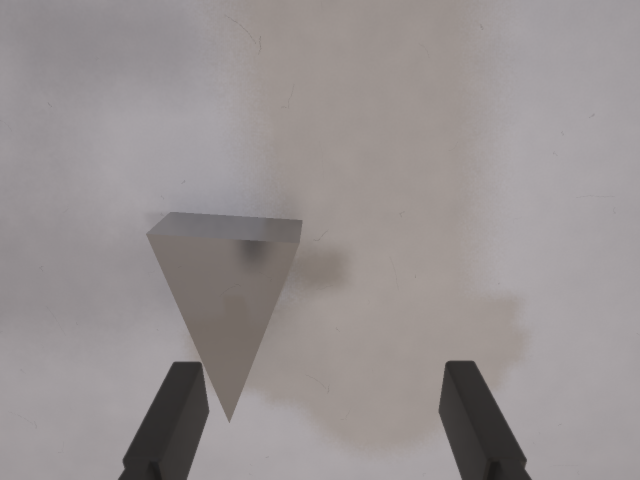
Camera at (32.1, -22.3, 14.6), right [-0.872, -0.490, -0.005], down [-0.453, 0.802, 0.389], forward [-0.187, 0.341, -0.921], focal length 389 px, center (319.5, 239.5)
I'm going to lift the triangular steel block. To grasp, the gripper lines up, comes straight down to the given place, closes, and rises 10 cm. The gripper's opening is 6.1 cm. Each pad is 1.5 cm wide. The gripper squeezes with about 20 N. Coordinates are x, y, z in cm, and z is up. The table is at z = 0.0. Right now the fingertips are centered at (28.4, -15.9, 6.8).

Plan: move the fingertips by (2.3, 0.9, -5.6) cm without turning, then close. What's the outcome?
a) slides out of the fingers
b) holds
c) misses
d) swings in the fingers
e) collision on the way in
e
